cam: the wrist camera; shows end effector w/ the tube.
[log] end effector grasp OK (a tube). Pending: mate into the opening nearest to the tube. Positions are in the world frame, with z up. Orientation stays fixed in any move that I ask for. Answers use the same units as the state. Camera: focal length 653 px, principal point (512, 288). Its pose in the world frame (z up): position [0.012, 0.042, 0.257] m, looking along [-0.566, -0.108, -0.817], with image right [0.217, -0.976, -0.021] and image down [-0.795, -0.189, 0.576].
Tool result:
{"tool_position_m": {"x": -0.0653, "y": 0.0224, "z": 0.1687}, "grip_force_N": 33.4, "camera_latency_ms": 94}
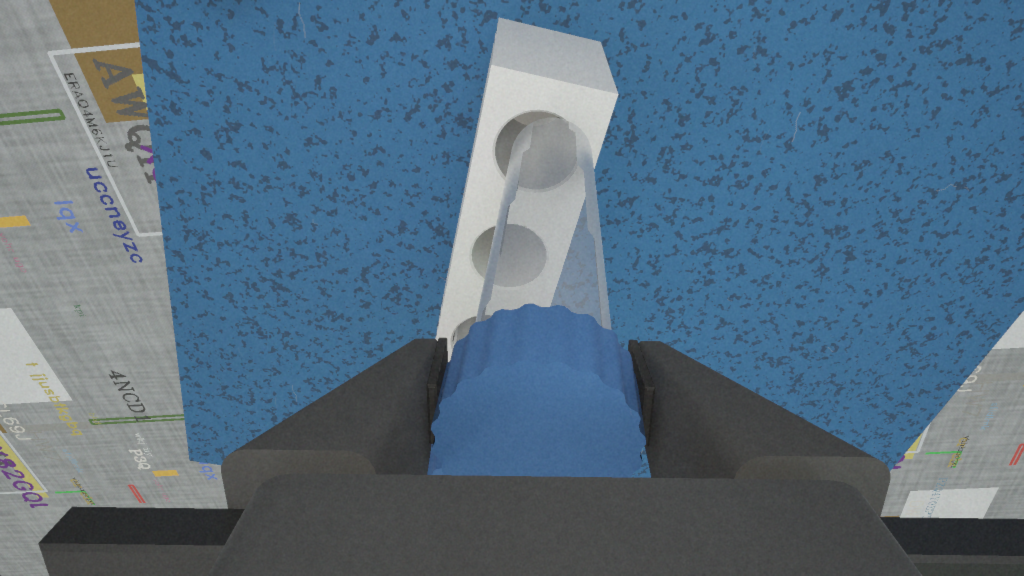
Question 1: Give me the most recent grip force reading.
33.4 N

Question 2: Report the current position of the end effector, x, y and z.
{"x": -0.0653, "y": 0.0224, "z": 0.1687}

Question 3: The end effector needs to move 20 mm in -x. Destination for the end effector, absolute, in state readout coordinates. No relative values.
{"x": -0.0853, "y": 0.0224, "z": 0.1687}
